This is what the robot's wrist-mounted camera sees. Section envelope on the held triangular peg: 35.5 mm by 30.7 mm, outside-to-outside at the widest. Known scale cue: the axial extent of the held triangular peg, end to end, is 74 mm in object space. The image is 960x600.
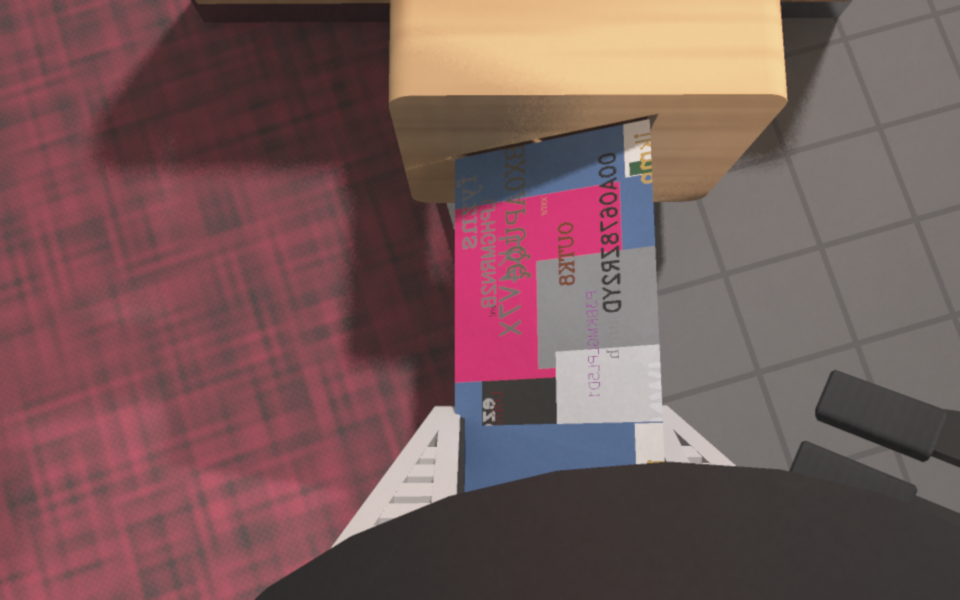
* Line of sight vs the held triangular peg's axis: 70.4°
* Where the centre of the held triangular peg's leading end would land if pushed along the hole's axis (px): (571, 157)
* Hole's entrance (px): (571, 157)
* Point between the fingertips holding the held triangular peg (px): (550, 422)
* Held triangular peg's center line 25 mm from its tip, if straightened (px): (574, 298)
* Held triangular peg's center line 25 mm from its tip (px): (575, 298)
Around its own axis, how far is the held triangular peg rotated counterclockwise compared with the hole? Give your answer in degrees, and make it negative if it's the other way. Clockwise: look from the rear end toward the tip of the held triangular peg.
0.0
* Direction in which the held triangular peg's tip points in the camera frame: [-0.01, -0.98, 0.18]
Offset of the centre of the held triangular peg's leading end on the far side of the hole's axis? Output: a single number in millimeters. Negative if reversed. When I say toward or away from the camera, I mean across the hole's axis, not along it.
0.0
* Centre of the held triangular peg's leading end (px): (571, 158)
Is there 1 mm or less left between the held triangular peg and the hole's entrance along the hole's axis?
Yes
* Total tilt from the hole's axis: 0.0°
